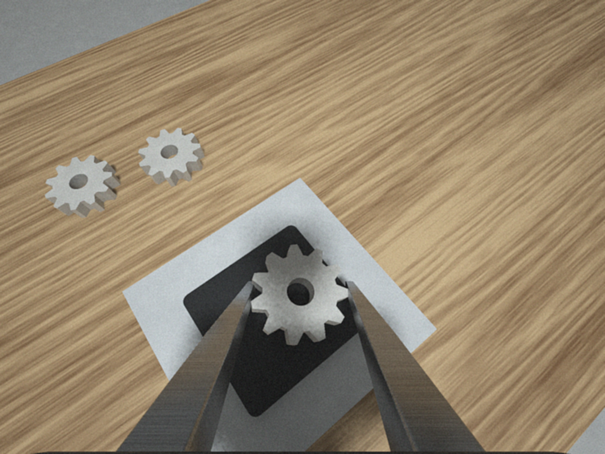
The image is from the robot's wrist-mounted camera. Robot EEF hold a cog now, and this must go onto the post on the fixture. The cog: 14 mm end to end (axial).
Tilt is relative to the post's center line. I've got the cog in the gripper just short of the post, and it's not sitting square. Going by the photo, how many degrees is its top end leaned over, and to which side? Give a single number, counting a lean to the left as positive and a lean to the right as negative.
-9°
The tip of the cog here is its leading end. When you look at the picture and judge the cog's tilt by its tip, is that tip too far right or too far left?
The tip is too far left.
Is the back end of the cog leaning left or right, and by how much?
Right, 9°
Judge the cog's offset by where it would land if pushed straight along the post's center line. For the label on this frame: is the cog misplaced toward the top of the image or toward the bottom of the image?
Top
